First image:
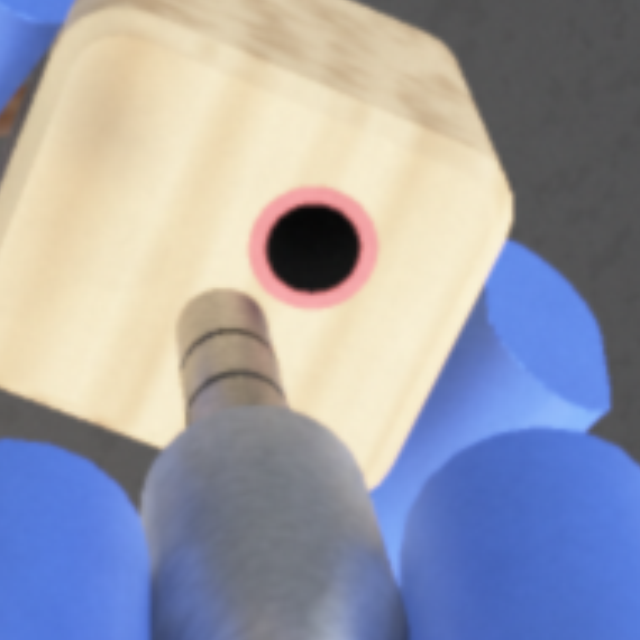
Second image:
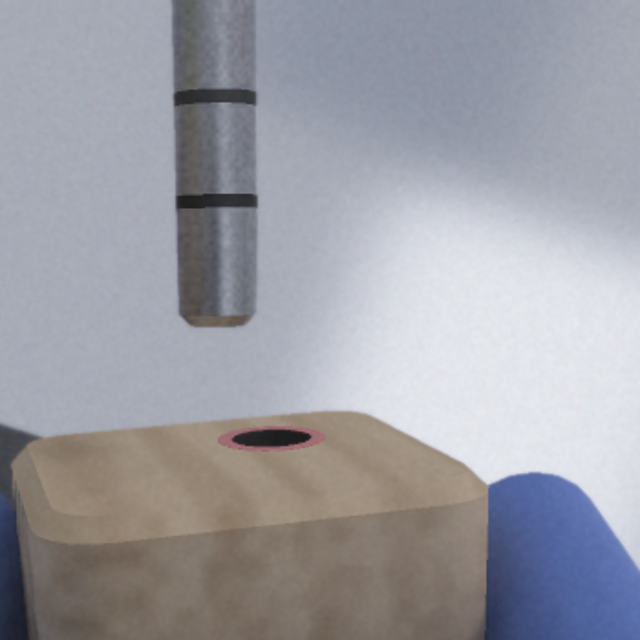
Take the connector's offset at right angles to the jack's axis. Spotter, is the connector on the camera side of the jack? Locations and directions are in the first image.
No
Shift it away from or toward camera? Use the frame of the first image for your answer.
Toward
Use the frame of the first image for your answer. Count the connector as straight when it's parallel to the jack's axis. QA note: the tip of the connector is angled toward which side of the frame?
Left
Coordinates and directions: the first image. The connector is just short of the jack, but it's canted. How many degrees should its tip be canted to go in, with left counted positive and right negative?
-3.3°
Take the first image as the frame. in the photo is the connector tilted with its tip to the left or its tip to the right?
left
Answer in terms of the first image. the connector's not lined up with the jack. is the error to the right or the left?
to the left
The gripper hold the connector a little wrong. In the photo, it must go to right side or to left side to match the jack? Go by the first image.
Right side
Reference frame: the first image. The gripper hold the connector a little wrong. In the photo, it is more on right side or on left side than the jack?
Left side
